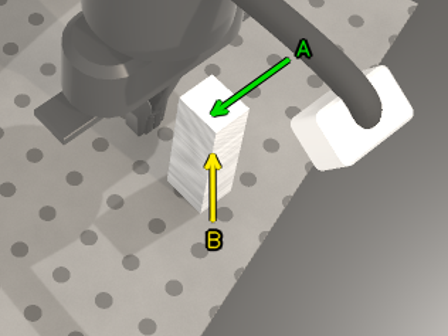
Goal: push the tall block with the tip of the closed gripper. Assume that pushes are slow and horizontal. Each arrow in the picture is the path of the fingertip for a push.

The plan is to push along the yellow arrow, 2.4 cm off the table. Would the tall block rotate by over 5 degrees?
Yes.
